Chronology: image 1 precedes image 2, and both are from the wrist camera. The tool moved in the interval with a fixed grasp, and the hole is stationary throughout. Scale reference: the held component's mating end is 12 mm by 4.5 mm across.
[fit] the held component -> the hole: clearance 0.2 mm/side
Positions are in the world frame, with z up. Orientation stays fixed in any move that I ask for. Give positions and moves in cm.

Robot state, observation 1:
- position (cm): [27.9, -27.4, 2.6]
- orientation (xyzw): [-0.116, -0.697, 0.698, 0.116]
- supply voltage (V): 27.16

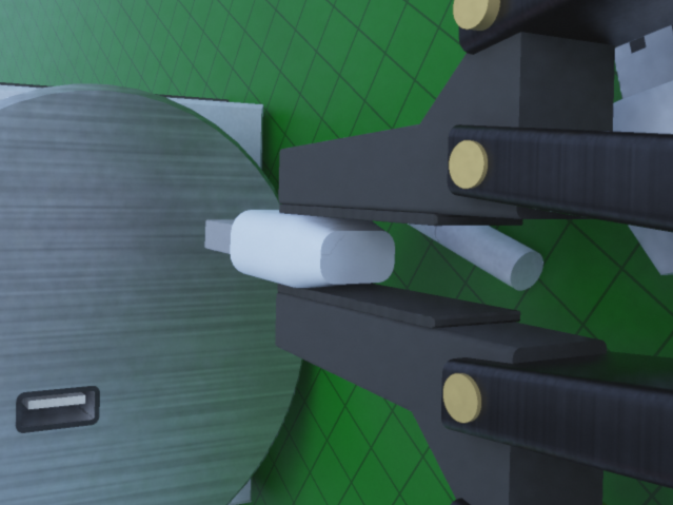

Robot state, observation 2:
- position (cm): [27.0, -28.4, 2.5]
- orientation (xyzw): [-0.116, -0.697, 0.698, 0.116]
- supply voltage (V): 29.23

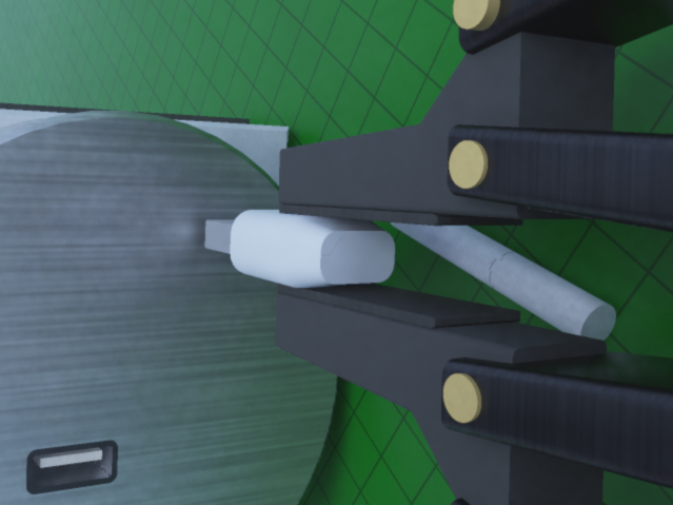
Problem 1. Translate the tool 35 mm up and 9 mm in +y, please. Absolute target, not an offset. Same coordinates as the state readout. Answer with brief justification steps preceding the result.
Now at [27.0, -28.4, 2.5]
Move by [0.0, 0.9, 3.5]
x: 27.0 + 0.0 = 27.0
y: -28.4 + 0.9 = -27.5
z: 2.5 + 3.5 = 6.0
Final answer: [27.0, -27.5, 6.0]
